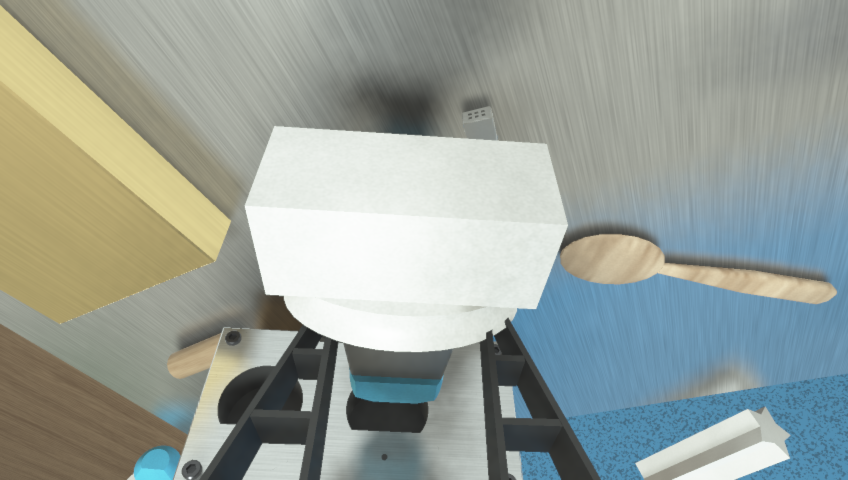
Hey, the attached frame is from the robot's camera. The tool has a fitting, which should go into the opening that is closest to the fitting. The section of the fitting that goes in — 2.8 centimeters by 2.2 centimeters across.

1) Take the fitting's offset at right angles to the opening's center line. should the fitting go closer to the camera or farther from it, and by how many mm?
farther from the camera, 5.0 mm
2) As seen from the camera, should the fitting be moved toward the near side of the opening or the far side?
far
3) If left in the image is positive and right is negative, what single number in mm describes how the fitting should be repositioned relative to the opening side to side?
+2.3 mm
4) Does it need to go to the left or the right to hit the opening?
left
